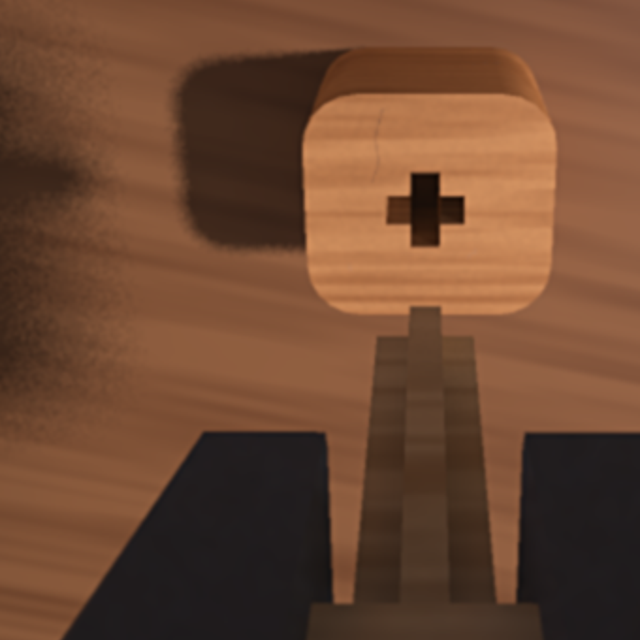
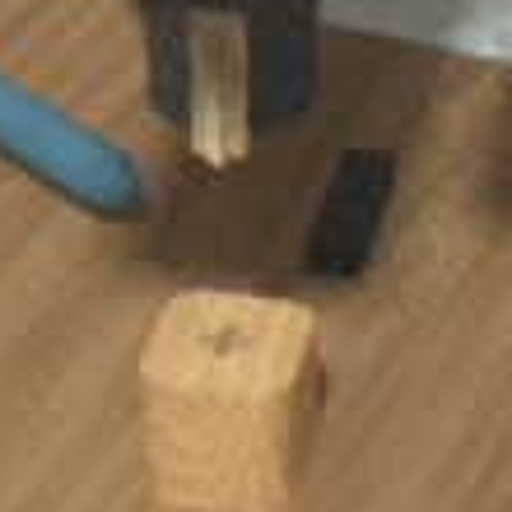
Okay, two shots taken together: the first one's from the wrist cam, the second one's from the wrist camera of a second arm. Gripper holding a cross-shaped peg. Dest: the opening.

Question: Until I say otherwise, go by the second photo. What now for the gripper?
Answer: It's lined up and straight, so guide it straight in.
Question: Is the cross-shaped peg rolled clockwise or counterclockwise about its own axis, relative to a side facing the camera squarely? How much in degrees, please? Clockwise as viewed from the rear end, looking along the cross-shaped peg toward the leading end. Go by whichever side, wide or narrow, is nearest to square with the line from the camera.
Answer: Hard to tell from this view: somewhere between 32.0° clockwise and 7.0° counterclockwise. I'd look again from closer, or from another side.
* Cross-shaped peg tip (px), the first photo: [425, 350]
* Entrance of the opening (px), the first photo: [425, 210]
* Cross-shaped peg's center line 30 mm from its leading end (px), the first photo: [424, 611]
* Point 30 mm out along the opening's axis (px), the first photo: [424, 342]
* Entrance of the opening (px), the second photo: [228, 340]
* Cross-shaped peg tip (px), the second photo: [221, 150]
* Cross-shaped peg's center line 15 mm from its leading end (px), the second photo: [217, 50]
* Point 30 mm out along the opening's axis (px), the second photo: [221, 159]
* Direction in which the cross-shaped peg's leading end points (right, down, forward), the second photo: [0.00, 0.75, 0.67]
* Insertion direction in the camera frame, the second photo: [0.00, 0.75, 0.67]
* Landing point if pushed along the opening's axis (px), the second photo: [228, 340]
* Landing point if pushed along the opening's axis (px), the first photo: [425, 209]
